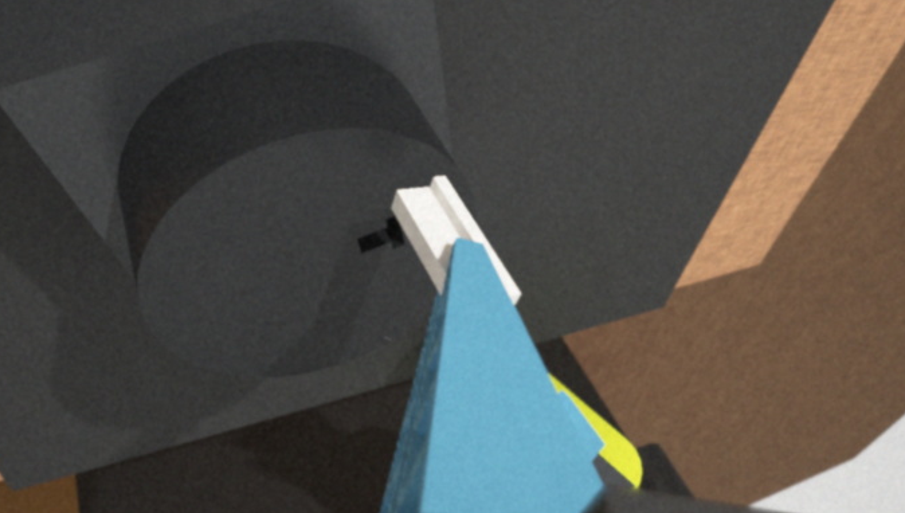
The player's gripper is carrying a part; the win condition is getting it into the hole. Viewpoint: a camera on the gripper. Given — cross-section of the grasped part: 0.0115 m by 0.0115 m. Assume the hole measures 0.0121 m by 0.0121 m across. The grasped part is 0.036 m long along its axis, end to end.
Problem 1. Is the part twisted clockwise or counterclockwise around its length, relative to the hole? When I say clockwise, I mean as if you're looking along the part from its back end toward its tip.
Clockwise
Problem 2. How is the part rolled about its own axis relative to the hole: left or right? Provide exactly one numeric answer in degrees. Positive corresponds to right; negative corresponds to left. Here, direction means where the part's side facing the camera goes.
22.9
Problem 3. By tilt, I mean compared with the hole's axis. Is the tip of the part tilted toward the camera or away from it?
toward
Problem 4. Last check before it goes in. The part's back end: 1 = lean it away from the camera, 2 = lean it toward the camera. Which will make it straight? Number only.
2
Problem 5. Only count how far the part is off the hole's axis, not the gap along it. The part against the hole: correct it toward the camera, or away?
away
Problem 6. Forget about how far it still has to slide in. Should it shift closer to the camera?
No
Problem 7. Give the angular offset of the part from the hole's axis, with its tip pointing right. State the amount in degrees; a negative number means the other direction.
-1.3
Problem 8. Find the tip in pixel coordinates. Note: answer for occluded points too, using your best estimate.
(416, 196)
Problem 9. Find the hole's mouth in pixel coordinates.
(380, 238)
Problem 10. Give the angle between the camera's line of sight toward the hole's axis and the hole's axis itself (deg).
48.5°
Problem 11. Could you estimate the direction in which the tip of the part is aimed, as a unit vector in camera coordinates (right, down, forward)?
[-0.44, -0.75, 0.49]
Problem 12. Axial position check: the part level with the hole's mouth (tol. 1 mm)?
No
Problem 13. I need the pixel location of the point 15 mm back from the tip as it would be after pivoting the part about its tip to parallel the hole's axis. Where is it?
(441, 241)
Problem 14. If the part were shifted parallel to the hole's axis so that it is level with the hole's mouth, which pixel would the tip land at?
(398, 164)
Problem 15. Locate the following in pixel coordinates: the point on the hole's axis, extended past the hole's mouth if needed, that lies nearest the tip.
(396, 270)
